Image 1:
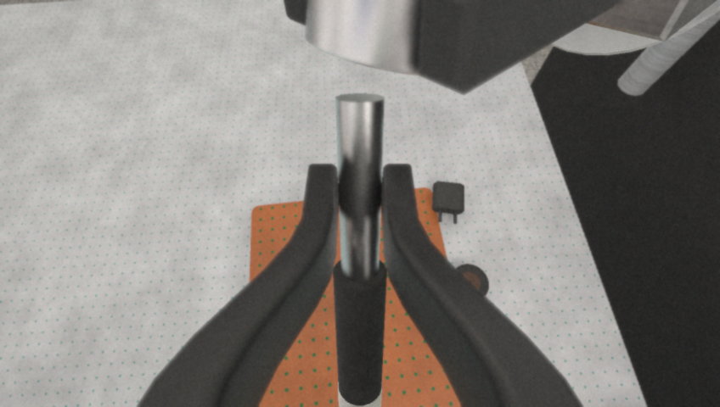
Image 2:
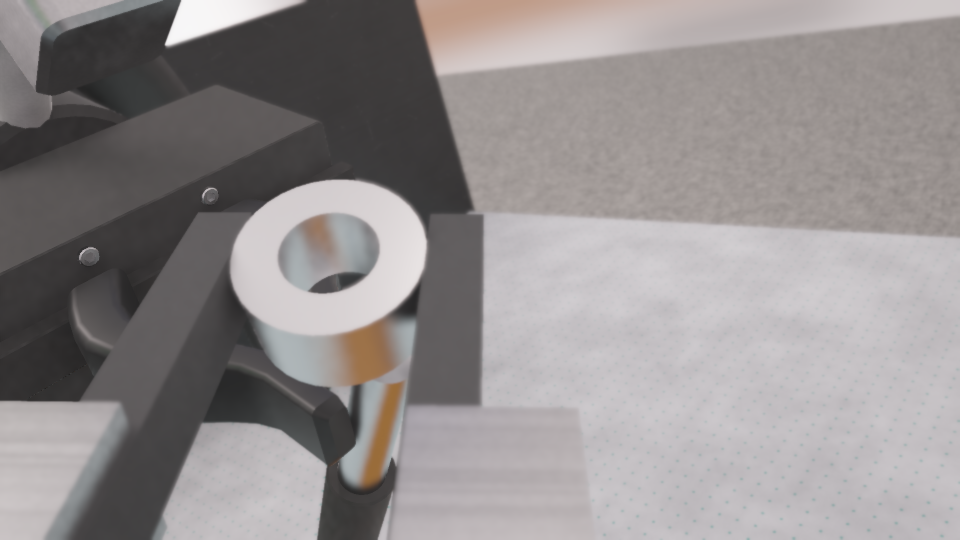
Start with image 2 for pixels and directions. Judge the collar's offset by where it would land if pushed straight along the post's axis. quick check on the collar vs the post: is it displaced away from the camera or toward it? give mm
away from the camera, 2 mm

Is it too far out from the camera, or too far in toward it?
Too far out from the camera, 2 mm.

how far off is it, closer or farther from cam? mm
farther, 2 mm

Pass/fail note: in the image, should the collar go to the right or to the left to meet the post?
To the right

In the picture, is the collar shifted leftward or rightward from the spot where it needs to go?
It's shifted leftward.

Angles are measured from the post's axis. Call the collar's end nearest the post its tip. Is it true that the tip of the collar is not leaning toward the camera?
Yes

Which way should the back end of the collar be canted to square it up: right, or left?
It should be canted right.
